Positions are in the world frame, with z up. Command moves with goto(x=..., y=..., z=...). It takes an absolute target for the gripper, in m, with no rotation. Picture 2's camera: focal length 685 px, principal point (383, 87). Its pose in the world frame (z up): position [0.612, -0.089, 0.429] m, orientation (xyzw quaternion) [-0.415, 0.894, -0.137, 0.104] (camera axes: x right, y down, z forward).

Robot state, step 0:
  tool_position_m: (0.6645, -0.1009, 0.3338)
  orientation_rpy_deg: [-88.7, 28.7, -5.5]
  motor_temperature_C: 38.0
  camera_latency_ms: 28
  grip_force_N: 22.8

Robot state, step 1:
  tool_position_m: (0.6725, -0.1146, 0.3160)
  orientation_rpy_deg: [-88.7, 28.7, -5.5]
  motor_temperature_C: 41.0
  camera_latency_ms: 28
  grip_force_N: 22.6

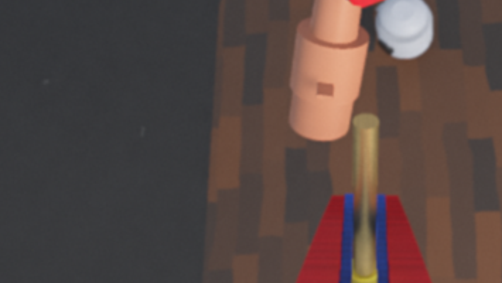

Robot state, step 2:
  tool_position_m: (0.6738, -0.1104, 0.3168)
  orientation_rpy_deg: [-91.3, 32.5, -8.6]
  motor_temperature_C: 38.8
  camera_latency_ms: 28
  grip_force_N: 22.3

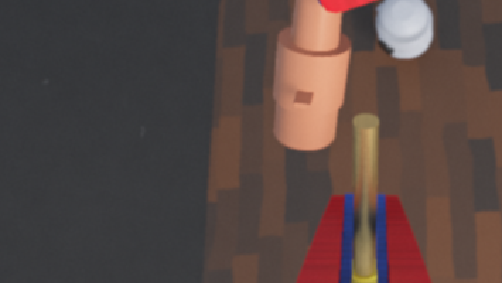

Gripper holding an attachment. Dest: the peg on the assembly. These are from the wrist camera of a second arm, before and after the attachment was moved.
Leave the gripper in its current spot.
goto(x=0.6738, y=-0.1104, z=0.3168)
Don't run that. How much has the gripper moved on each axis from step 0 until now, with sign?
(0.0093, -0.0095, -0.0170)
